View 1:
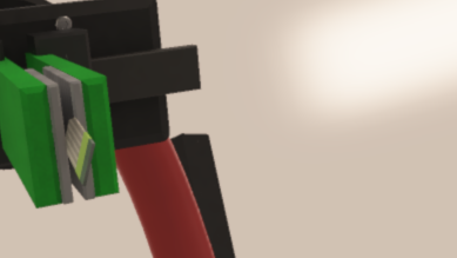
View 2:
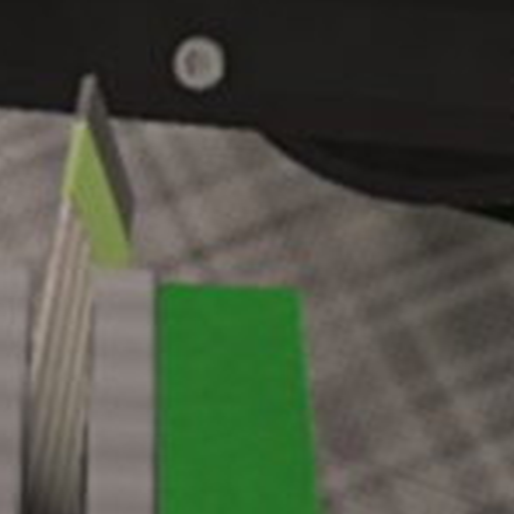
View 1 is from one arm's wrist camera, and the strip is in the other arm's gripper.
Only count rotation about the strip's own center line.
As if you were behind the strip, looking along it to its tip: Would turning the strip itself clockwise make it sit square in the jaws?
Yes
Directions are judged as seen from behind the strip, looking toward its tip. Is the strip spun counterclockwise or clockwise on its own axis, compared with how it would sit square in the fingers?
Counterclockwise
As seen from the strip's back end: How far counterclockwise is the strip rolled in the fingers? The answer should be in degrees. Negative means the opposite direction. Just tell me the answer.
19
